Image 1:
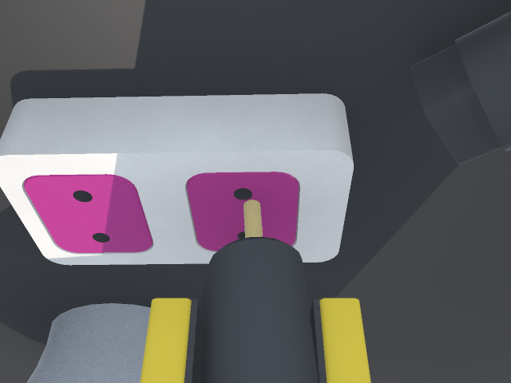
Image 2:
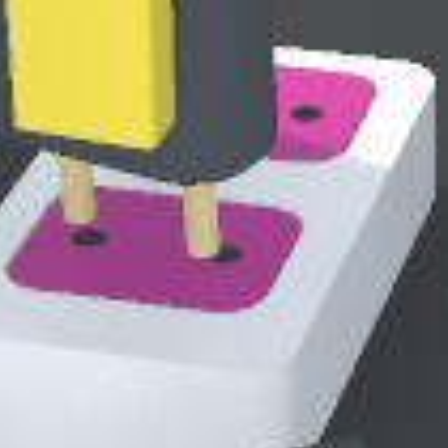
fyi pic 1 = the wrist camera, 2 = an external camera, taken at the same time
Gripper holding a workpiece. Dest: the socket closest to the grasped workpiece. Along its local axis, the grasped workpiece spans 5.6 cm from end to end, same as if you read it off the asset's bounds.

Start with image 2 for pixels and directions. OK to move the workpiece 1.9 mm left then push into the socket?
No. That move goes the wrong way. Swing the workpiece's back end 3° to the far side, pivoting on its leading end. Twist it 12° counterclockwise, as seen from its back end. Shift the workpiece 1.9 mm right. Then push it straight in.
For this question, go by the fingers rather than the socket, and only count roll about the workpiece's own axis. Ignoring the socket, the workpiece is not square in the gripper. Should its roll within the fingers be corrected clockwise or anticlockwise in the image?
Anticlockwise
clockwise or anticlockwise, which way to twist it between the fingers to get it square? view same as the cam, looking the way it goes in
anticlockwise
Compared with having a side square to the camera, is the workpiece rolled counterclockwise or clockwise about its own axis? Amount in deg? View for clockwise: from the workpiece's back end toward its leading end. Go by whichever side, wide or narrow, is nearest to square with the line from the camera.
clockwise, 33°
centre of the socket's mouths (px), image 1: [244, 216]
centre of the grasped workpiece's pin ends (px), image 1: [245, 225]
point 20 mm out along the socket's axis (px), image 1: [243, 281]
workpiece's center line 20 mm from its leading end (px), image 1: [249, 290]
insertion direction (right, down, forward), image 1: [0.00, -0.78, 0.63]
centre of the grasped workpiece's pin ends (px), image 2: [141, 234]
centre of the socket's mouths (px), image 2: [156, 246]
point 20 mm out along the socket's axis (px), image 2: [147, 115]
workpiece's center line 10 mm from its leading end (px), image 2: [136, 172]
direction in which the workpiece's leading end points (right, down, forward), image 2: [-0.01, 0.77, 0.64]
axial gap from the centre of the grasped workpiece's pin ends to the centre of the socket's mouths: 1.6 mm
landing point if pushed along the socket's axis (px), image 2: [142, 245]
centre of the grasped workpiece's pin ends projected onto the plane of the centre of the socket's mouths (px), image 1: [245, 220]
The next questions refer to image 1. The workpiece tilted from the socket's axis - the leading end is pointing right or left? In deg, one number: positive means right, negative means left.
-3
